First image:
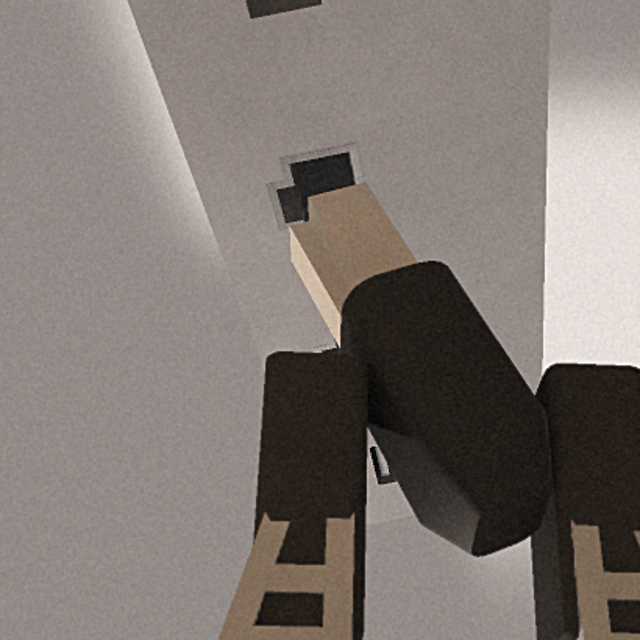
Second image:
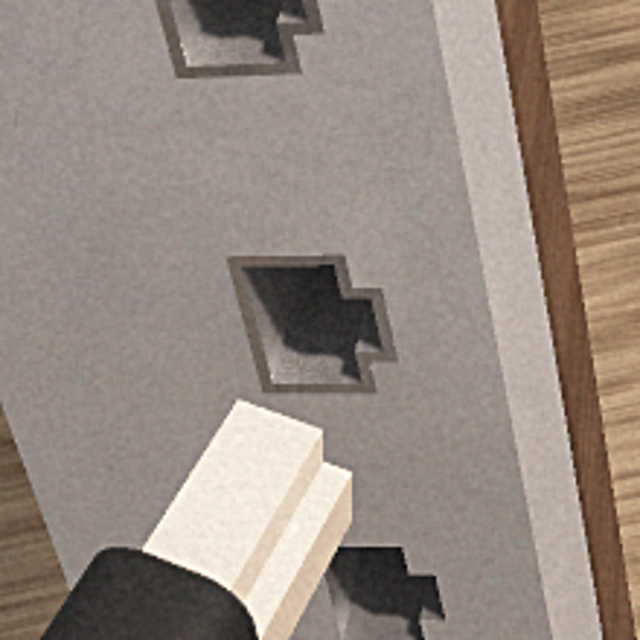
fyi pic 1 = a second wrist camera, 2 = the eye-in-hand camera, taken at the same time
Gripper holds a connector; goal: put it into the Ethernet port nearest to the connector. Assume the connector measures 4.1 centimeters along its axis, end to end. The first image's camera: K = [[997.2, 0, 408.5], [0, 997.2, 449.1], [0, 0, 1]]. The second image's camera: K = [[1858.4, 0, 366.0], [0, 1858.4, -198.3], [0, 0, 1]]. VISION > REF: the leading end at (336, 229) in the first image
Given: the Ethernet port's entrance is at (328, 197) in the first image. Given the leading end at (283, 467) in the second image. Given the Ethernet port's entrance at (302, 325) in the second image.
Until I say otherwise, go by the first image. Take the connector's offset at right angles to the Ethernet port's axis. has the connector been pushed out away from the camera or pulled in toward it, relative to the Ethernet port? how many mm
pulled in toward the camera, 4 mm
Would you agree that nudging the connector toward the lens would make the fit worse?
Yes
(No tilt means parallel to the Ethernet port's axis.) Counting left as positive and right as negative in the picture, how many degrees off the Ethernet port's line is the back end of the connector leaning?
-15°
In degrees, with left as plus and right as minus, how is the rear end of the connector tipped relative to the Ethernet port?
-15°
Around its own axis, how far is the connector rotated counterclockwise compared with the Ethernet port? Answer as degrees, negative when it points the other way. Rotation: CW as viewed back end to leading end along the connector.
-10
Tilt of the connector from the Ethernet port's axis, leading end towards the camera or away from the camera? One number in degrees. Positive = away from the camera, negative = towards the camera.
-1
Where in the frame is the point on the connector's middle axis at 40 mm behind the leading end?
(507, 514)
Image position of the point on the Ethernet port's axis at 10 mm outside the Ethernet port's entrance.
(339, 256)
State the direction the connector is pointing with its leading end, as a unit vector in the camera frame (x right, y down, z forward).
[-0.43, -0.76, 0.50]
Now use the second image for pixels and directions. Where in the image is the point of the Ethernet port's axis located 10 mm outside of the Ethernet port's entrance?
(276, 430)
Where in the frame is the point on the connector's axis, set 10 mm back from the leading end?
(218, 579)
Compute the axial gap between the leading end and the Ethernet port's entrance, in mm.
10 mm
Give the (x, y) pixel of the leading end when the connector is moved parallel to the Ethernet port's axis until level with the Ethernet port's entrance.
(309, 365)
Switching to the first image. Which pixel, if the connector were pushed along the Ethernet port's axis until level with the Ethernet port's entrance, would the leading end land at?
(324, 170)
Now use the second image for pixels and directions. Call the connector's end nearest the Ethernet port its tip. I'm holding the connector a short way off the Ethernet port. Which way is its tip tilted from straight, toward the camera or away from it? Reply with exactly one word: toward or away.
toward
